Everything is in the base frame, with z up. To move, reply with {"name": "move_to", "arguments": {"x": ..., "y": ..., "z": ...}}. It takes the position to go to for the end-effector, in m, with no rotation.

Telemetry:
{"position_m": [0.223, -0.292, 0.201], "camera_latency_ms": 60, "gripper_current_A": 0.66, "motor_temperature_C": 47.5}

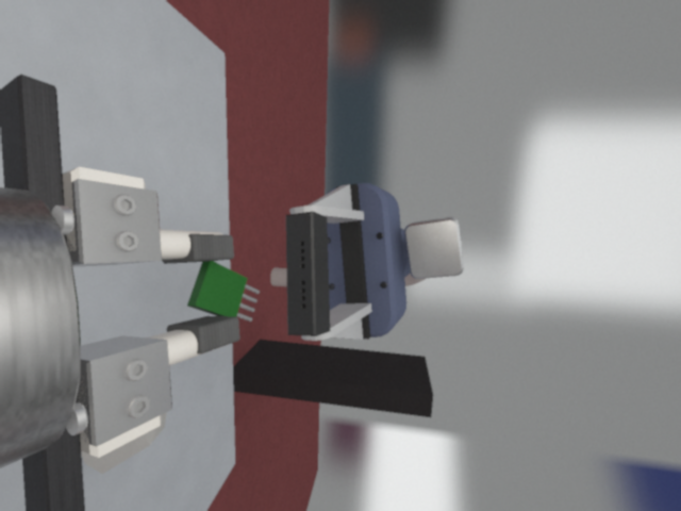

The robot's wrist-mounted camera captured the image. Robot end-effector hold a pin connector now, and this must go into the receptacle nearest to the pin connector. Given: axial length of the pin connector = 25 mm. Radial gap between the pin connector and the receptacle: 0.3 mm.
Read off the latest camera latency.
60 ms
